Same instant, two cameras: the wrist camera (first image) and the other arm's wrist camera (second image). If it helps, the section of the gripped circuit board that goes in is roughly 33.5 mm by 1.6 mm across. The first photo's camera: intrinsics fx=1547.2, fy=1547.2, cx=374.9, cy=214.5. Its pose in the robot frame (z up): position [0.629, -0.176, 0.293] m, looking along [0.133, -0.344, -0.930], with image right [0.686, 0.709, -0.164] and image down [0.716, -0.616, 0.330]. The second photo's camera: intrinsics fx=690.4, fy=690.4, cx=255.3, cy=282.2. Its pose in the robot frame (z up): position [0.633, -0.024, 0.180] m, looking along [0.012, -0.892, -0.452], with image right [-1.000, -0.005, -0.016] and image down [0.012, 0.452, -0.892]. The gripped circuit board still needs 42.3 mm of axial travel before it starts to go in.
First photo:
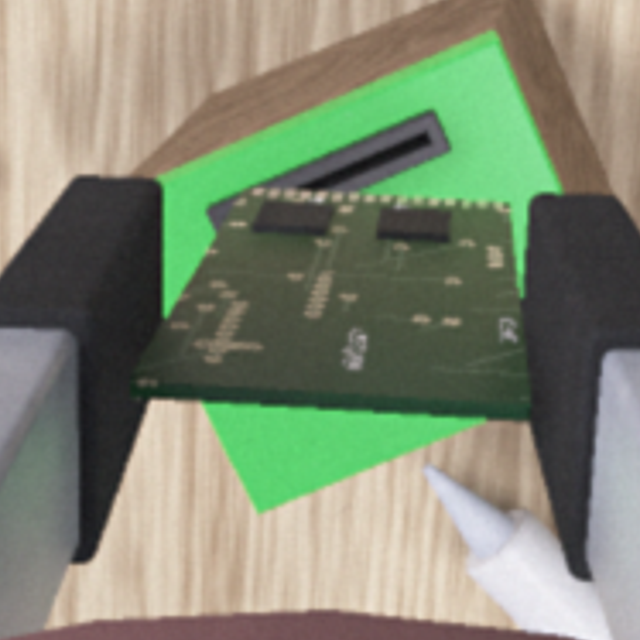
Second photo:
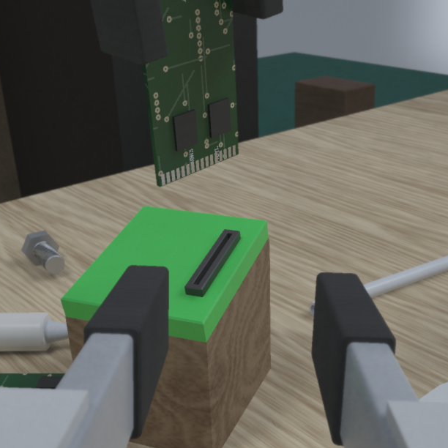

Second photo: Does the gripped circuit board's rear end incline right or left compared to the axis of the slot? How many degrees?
3° right
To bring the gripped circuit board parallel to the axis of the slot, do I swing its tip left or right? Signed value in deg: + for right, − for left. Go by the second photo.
+3
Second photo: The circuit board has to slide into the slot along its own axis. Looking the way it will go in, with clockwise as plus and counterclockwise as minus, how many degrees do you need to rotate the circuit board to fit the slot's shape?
-26°
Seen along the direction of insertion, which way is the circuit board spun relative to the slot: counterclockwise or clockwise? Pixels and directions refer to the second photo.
It's spun clockwise.
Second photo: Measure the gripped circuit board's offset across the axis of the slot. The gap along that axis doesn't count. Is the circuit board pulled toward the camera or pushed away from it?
pulled
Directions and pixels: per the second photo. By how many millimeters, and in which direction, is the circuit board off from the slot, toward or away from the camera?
10.7 mm toward the camera
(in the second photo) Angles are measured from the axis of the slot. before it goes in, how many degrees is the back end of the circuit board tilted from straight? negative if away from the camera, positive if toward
-2°
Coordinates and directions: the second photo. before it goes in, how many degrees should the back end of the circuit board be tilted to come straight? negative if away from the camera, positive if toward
+2°
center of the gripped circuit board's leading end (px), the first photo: [376, 200]
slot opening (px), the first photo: [327, 181]
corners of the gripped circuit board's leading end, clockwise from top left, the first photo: [244, 187], [510, 201], [509, 213], [244, 199]
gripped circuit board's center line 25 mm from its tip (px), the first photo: [363, 254]
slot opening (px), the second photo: [213, 257]
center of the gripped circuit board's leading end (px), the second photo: [199, 169]
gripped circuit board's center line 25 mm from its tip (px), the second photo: [193, 94]
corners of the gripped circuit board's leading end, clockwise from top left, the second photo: [156, 186], [235, 153], [238, 154], [160, 187]
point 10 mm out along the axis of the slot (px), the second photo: [210, 234]
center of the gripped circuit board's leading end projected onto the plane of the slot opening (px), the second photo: [214, 273]
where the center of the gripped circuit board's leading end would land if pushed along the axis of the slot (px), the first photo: [374, 130]
